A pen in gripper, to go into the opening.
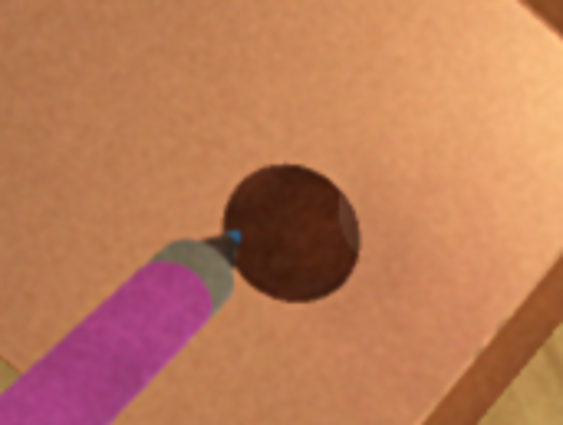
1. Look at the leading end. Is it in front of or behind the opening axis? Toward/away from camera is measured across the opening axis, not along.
behind
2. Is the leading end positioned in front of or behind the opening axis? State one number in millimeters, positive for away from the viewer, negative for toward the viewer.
1.4
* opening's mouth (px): (291, 234)
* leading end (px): (236, 234)
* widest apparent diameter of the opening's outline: 145 px
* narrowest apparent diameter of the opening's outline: 131 px
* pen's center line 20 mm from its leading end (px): (158, 310)
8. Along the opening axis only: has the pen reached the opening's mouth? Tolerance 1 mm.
no
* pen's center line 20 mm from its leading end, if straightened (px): (144, 249)
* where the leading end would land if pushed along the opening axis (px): (276, 227)
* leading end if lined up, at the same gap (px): (252, 241)
